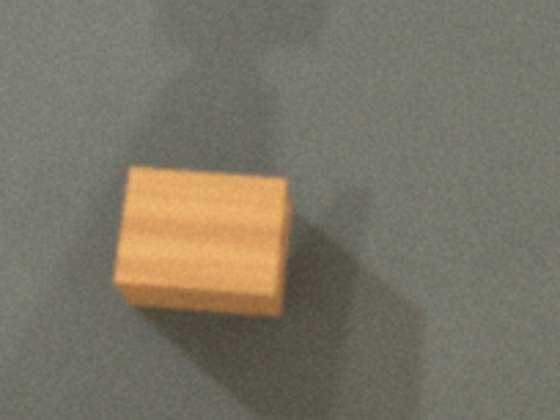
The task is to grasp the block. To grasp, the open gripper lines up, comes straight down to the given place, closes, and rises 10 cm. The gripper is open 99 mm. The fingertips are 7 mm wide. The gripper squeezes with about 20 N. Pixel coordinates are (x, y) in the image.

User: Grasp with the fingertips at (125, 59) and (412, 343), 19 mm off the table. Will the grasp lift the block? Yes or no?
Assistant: No
